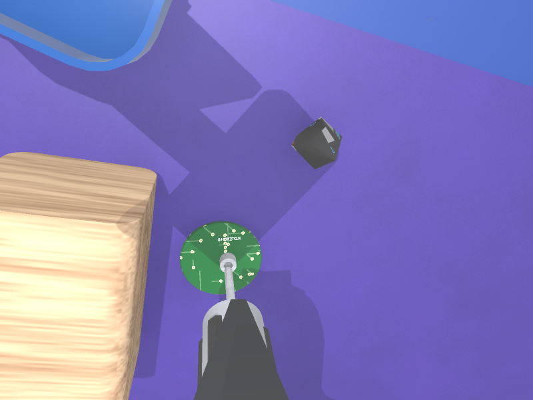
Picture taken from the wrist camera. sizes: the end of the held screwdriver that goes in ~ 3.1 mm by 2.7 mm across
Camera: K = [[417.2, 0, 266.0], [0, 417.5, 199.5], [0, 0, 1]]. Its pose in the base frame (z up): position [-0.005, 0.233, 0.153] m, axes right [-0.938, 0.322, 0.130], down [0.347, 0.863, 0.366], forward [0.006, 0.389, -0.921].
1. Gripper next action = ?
It's lined up and straight, so push it straight in.
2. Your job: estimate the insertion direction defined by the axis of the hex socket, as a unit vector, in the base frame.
[0.00, 0.00, -1.00]
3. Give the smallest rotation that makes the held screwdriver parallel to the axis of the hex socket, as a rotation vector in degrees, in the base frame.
[0, 0, 0]
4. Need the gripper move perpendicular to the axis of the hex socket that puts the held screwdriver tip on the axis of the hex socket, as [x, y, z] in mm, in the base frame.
[-0.2, 0.0, 0.0]
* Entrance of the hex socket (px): [228, 265]
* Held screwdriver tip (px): [228, 269]
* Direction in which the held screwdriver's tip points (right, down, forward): [-0.13, -0.37, 0.92]
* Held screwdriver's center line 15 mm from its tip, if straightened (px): [230, 291]
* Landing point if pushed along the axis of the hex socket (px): [227, 265]
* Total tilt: 0°
